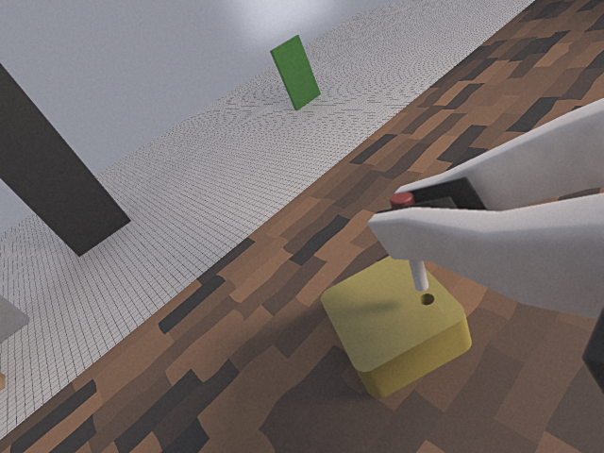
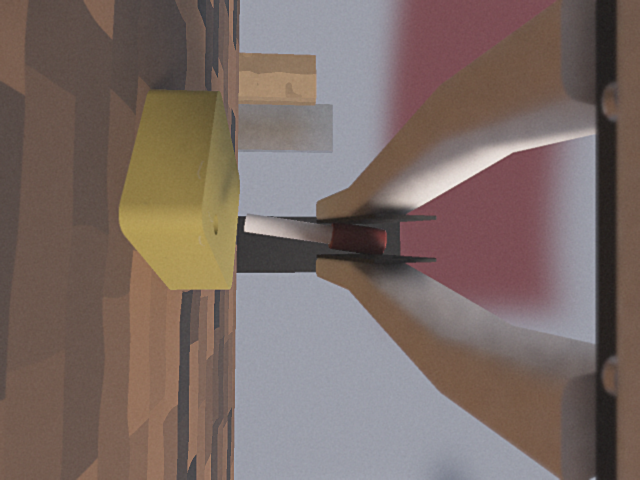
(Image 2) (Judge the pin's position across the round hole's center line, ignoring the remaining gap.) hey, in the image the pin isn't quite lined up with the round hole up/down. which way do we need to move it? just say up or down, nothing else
down

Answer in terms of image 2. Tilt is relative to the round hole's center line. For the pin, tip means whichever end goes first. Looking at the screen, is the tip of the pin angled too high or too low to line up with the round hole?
Too high

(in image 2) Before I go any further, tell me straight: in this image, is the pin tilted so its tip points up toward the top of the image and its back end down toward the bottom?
Yes

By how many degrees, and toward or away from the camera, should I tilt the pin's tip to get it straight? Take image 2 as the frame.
3 degrees, away from the camera.

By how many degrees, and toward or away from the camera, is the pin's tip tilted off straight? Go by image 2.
3 degrees, toward the camera.

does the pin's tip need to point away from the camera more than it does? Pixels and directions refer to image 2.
yes
